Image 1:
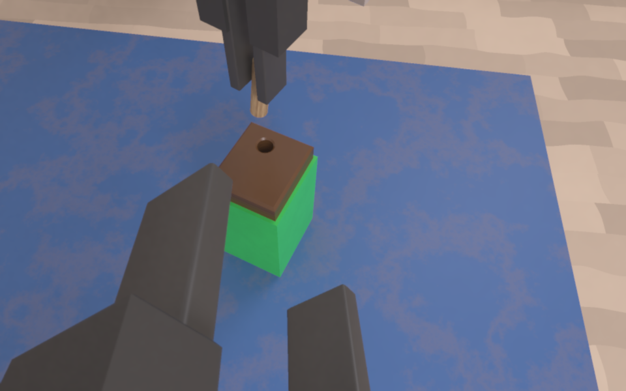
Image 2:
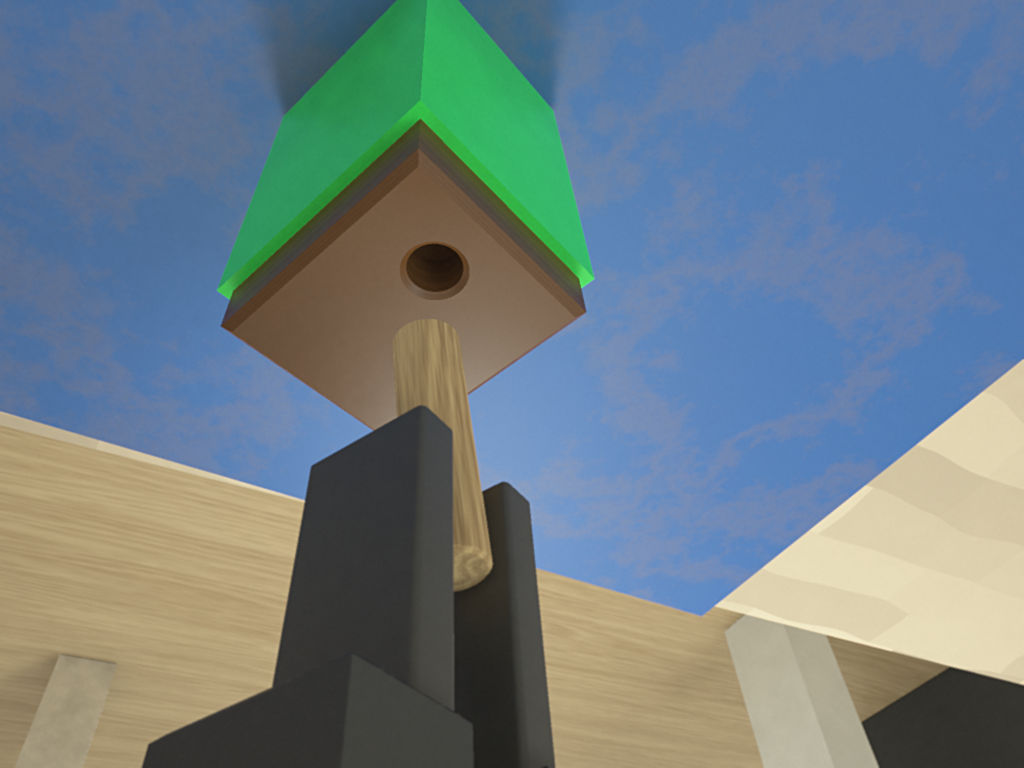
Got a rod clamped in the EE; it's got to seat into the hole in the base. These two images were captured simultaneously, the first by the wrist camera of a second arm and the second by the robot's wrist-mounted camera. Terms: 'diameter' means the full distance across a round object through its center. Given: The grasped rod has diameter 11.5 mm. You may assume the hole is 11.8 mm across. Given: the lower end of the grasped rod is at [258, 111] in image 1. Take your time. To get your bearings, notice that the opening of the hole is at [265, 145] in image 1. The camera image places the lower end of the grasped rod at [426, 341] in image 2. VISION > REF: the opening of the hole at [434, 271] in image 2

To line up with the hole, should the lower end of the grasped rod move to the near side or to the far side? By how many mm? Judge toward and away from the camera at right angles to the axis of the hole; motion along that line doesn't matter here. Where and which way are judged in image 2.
5 mm to the far side
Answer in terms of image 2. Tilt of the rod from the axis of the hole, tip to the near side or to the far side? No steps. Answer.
near side
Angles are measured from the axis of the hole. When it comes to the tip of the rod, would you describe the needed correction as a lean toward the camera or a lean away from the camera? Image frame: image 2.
Away
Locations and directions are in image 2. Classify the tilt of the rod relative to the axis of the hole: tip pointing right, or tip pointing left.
left
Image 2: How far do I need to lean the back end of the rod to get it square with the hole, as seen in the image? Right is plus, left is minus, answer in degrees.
-5°
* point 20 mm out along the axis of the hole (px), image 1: [263, 126]
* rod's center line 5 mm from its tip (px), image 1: [259, 106]
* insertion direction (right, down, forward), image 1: [-0.04, 0.51, 0.86]
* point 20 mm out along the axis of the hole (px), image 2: [433, 331]
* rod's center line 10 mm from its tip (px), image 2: [430, 383]
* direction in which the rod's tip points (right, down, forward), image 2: [-0.14, -0.72, 0.68]
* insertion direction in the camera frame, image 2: [-0.06, -0.66, 0.75]
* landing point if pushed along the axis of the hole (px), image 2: [429, 248]
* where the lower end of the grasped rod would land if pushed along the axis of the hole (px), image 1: [261, 139]
